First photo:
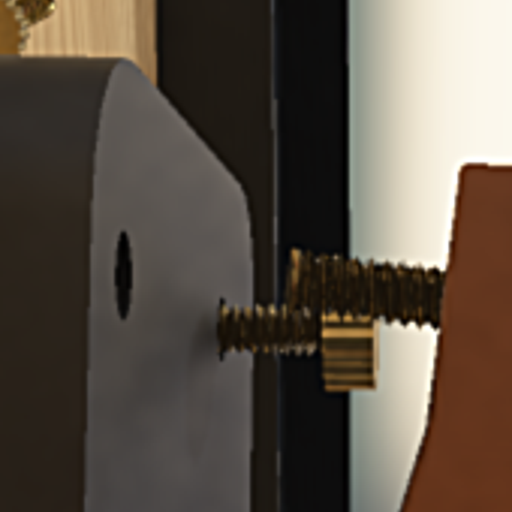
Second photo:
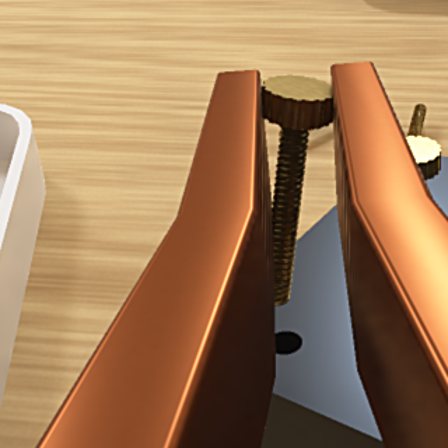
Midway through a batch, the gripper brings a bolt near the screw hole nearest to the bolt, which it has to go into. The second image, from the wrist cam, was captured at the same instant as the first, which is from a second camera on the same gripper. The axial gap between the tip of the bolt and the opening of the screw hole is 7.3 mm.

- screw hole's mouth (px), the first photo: (123, 275)
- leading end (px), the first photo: (288, 281)
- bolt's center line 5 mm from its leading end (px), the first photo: (402, 294)
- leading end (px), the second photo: (275, 298)
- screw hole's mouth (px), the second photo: (284, 342)
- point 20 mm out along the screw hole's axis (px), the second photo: (271, 189)
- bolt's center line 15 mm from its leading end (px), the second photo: (290, 170)
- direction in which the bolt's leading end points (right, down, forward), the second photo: [-0.11, 0.91, 0.40]
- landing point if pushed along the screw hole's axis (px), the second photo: (280, 351)
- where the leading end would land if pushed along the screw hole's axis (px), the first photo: (117, 279)
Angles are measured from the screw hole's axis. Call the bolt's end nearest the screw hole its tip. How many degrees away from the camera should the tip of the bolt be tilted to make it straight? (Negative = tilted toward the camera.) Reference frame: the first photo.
10°
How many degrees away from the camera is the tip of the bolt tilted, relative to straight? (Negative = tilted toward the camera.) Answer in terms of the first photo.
-10°
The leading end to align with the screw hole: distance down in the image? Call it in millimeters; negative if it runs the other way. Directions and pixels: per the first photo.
-0.2
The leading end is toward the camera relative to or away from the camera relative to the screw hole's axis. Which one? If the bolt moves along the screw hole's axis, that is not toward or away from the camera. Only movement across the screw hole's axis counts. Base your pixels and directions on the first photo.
toward
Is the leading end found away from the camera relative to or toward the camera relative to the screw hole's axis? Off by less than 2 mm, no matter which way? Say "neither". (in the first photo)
neither
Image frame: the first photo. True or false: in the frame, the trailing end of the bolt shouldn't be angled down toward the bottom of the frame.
True
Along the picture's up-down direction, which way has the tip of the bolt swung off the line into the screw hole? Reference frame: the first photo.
Upward
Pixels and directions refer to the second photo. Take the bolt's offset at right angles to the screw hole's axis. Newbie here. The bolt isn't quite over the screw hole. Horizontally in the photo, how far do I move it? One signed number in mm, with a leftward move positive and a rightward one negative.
-0.6 mm
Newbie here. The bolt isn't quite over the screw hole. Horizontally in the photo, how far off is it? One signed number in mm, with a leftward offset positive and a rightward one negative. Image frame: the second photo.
+0.6 mm
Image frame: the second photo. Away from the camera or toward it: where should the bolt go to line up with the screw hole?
Away from it
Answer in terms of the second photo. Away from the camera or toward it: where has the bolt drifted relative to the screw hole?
Toward it
